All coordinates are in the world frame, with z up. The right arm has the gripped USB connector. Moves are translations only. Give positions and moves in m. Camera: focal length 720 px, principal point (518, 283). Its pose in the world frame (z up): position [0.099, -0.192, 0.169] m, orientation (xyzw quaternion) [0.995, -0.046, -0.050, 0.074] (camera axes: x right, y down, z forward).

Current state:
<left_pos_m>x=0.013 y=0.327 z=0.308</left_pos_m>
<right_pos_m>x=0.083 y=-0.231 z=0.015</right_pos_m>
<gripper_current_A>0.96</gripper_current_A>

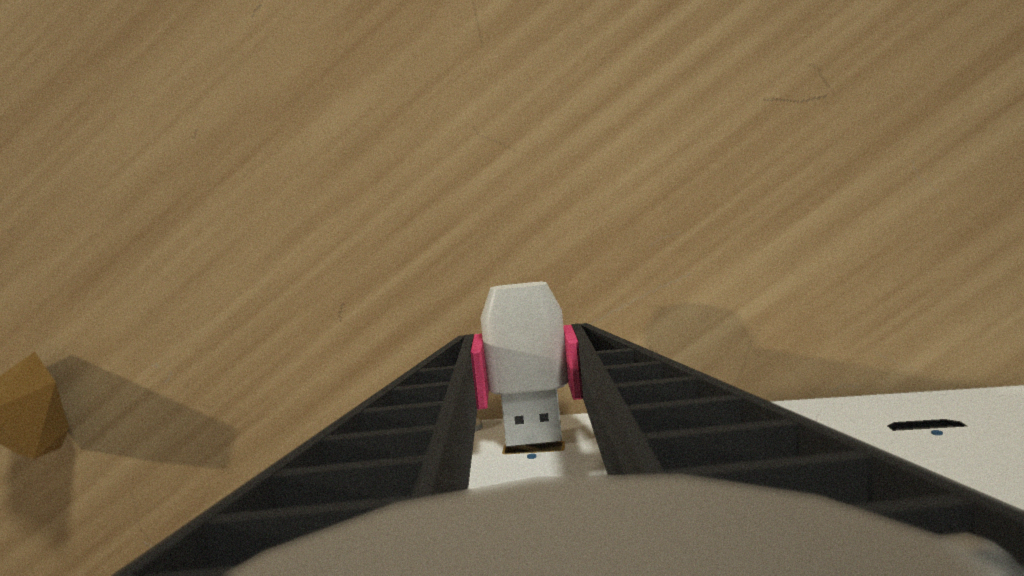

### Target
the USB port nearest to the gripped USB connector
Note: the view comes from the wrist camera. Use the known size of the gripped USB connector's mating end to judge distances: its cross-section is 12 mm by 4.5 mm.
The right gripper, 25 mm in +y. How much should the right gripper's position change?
x=0.000 y=0.025 z=0.000
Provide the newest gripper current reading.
0.96 A
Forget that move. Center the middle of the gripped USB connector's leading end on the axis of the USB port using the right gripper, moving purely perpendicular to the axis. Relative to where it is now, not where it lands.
x=0.000 y=0.000 z=0.001
